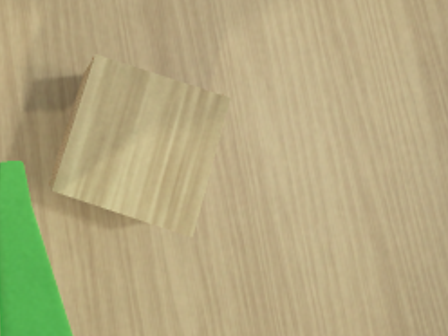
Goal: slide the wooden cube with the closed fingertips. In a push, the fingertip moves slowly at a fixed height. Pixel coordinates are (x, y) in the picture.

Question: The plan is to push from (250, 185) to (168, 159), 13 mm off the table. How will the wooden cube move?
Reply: It slides along with almost no turn.
